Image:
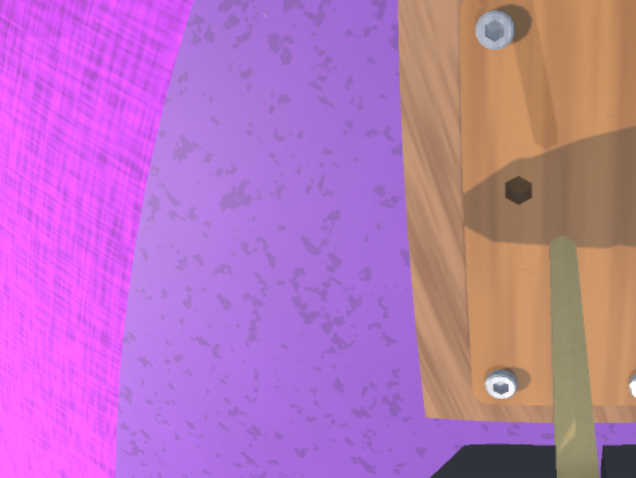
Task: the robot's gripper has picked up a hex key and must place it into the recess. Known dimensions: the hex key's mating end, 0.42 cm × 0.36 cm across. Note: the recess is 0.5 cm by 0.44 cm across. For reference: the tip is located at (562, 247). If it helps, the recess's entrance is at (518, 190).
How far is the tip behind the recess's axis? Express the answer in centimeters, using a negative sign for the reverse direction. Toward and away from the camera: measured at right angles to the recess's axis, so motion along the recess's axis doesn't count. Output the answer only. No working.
+0.26

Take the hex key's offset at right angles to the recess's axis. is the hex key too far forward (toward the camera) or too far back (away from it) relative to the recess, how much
too far back, 2.6 mm

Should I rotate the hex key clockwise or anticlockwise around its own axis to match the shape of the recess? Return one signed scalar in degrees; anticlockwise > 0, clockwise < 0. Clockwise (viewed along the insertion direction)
0

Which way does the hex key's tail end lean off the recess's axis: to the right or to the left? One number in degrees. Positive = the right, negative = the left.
+1

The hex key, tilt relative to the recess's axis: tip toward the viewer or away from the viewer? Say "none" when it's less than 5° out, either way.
none
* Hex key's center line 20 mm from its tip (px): (567, 329)
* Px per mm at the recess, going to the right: 6.2
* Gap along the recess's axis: 1.50 cm
